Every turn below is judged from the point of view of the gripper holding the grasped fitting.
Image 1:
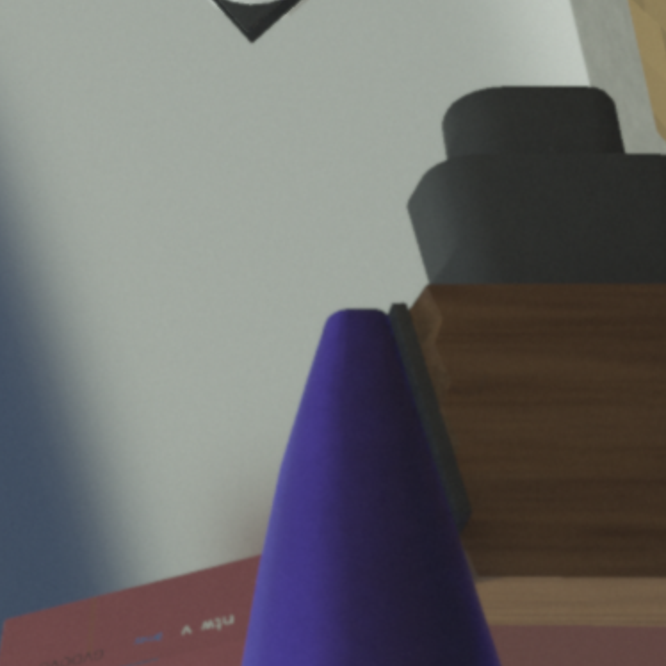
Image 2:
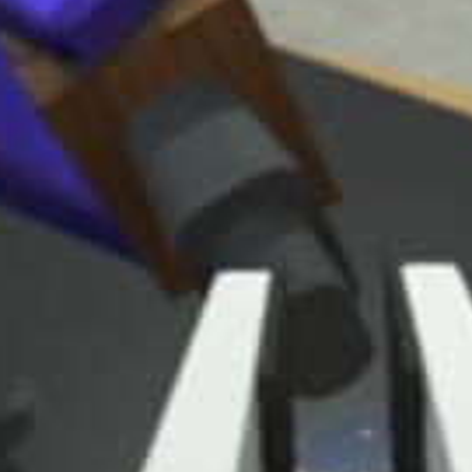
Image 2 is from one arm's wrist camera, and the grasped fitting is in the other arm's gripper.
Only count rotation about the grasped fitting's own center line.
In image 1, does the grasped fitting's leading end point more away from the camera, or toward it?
Away
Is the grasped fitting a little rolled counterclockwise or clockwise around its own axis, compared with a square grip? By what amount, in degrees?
Counterclockwise, 2°
